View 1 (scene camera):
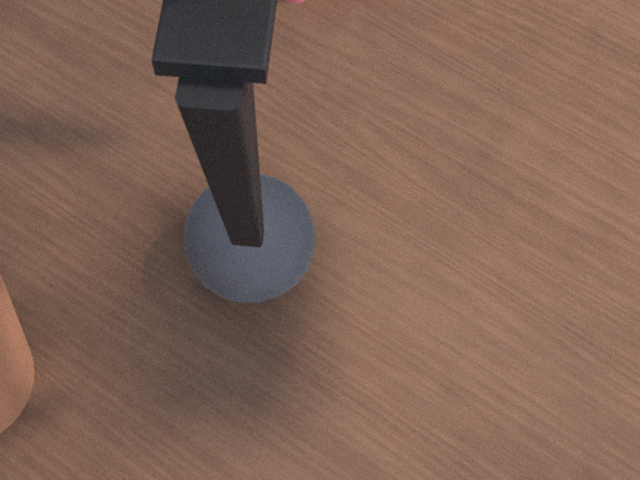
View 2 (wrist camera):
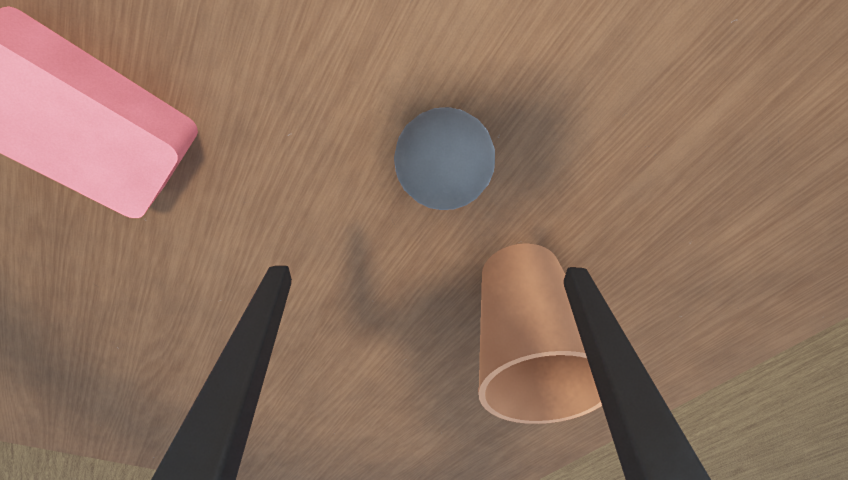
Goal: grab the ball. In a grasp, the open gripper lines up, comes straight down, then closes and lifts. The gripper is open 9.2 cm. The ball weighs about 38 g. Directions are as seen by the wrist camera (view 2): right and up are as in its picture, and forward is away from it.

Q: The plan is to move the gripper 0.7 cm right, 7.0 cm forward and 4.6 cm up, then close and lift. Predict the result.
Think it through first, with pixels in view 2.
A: Open fingertips: (347, 169) and (534, 171)
Their height above the table: 3.0 cm
Way in: clear.
The fingers overlap it by 2.0 cm from their tips.
Width at the pads: 4.7 cm
Once gripped, the pads press on it about 10° from head-on.
Weight: about 38 g
Center of mass: (444, 159), 0.3 cm horizontally from the middle of where it's gripped
The pads can hold that.
Answer: It's held firmly, and lifts cleanly.

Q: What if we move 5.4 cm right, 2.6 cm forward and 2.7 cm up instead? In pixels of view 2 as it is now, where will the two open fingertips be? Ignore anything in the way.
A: (447, 198) and (680, 200)

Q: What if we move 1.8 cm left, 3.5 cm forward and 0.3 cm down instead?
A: (271, 275) and (494, 276)

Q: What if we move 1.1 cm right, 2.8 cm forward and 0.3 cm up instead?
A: (338, 259) and (570, 260)

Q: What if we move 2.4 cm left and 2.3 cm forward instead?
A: (246, 268) and (485, 270)

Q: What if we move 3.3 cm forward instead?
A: (314, 267) and (539, 268)

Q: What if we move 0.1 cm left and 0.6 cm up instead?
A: (287, 254) and (562, 256)

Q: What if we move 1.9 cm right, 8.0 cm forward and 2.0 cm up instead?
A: (374, 222) and (553, 223)

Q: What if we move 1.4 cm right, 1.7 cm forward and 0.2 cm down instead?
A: (342, 276) and (589, 277)
